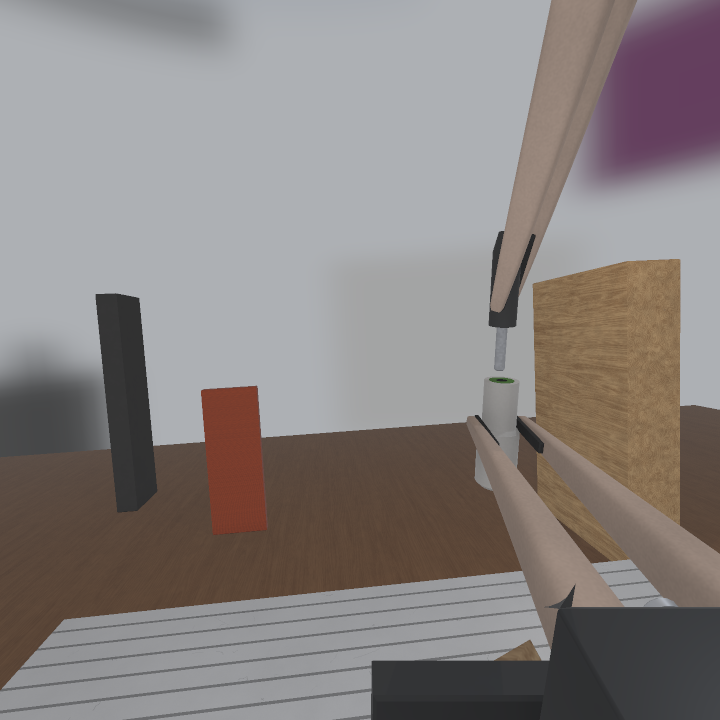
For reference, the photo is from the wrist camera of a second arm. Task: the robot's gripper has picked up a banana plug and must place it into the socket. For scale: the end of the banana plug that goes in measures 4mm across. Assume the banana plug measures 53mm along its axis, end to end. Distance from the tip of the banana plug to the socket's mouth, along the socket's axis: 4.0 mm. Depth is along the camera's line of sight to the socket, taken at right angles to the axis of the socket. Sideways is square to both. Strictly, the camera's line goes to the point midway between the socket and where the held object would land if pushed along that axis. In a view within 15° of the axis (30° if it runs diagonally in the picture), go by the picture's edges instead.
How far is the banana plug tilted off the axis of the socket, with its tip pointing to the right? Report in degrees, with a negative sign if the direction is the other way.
0
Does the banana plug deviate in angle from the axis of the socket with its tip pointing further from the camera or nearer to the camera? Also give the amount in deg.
Further, 4 deg
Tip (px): (499, 370)
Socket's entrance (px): (501, 380)
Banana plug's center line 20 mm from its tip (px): (502, 320)
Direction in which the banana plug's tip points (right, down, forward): [0.03, 0.96, 0.27]
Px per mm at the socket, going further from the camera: 0.6
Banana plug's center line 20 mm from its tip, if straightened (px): (502, 319)
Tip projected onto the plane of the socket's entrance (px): (498, 379)
